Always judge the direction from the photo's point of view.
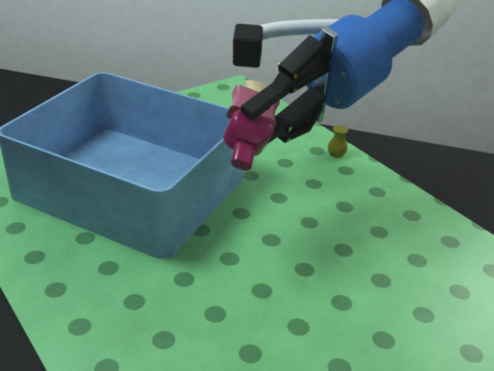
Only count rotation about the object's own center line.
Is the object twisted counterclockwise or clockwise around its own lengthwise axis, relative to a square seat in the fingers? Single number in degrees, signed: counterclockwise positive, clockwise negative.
-18

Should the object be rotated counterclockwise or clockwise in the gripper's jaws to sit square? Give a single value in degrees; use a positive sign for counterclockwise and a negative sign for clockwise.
18
